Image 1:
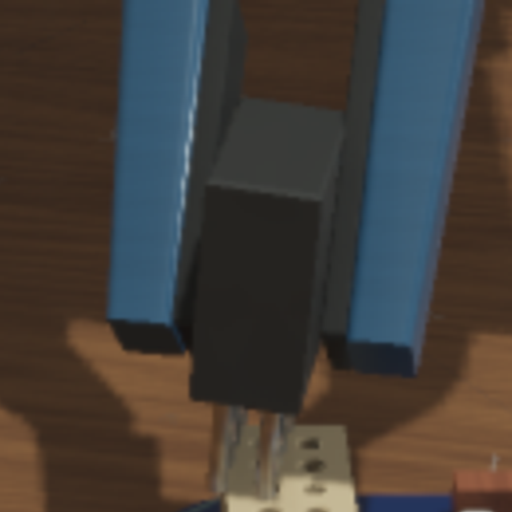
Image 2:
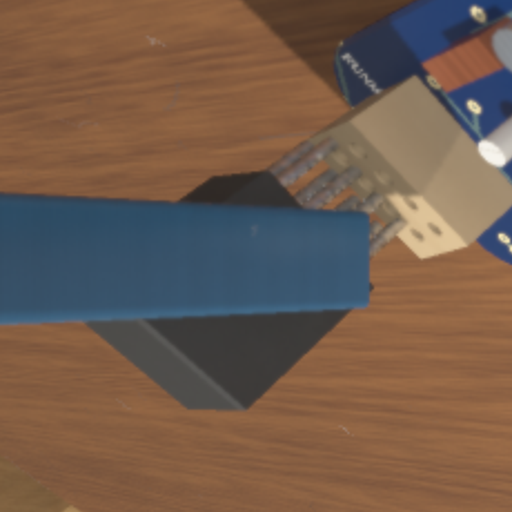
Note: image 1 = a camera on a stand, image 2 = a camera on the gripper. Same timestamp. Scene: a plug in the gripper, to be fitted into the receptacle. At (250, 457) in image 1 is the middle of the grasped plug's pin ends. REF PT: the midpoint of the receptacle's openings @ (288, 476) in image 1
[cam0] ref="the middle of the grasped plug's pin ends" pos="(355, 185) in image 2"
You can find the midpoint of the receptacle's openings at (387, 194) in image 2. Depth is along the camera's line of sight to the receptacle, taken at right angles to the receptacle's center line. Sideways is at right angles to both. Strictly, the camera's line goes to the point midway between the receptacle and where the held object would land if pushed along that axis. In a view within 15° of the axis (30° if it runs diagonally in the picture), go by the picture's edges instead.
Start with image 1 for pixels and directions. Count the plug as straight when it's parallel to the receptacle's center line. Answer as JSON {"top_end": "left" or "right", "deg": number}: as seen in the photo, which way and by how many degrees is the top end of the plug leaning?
{"top_end": "right", "deg": 3.4}
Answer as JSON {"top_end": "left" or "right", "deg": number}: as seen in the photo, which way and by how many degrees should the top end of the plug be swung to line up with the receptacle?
{"top_end": "left", "deg": 3.4}
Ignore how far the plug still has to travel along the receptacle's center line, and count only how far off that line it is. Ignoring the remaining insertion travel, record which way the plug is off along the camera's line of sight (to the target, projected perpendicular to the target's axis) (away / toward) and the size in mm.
Away, 2.0 mm
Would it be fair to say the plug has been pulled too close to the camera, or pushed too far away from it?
pushed
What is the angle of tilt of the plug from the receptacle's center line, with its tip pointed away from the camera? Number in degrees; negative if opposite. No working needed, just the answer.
1.3
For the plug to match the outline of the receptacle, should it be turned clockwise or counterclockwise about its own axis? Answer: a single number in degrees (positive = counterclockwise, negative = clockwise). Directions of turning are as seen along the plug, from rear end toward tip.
11.1
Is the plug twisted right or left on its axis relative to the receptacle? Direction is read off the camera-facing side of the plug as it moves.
Left
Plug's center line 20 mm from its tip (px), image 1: (274, 206)
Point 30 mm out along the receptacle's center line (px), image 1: (303, 81)
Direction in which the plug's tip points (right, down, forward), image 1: [-0.09, 0.78, 0.62]
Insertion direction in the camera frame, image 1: [-0.03, 0.79, 0.61]
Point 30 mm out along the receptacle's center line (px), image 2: (114, 411)
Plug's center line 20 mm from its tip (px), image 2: (194, 318)
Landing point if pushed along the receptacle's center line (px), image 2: (358, 183)
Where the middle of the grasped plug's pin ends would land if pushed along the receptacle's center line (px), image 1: (250, 462)
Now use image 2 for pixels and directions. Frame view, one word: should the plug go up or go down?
down
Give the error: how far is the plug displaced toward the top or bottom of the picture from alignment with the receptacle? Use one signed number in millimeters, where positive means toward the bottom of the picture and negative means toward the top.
-2.6 mm
